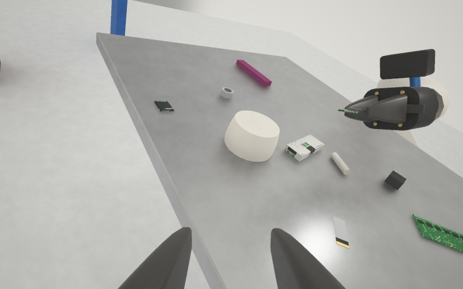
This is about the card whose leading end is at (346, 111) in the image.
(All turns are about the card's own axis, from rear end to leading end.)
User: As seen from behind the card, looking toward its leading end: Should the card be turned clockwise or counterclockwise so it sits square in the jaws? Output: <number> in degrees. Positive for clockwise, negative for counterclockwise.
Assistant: 7

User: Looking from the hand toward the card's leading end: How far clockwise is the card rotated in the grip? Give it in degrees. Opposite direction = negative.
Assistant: -7
